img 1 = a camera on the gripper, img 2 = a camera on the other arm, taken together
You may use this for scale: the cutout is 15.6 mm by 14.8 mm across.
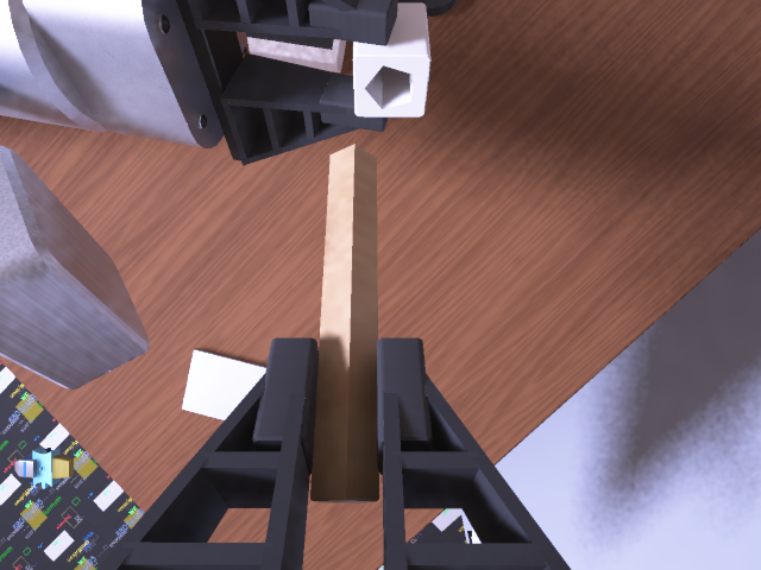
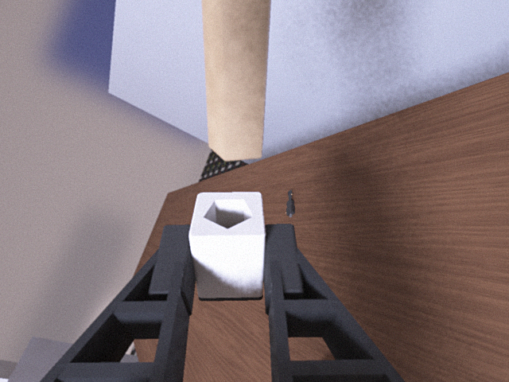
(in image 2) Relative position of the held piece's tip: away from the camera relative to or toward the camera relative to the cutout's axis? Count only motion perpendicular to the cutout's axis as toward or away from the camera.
Toward

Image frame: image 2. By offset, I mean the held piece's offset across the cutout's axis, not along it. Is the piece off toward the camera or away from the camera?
toward the camera
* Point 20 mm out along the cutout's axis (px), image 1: (391, 133)
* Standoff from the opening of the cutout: 27.1 mm
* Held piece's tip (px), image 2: (238, 149)
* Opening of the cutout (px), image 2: (228, 212)
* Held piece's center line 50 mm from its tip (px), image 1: (349, 319)

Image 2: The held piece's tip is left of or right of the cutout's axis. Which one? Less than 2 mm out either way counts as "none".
Right
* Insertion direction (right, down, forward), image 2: [0.00, 0.83, 0.56]
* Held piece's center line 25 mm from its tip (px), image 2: (239, 29)
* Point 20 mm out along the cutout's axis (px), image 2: (225, 155)
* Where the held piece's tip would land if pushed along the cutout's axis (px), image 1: (355, 98)
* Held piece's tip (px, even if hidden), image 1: (353, 160)

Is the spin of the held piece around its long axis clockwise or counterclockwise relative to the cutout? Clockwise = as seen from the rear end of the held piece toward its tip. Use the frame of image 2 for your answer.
Clockwise

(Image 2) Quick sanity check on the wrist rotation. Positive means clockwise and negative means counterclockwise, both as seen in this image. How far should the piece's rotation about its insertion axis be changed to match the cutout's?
-23.7°
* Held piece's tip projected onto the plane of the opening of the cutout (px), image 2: (240, 235)

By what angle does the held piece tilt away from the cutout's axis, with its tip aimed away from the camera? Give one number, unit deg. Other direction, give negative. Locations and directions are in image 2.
-0.3
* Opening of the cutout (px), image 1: (390, 88)

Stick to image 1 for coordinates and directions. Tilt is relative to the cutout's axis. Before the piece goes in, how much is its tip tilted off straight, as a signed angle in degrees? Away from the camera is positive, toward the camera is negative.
-1.7°

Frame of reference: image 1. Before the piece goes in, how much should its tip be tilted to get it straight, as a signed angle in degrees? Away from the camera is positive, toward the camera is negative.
+1.7°
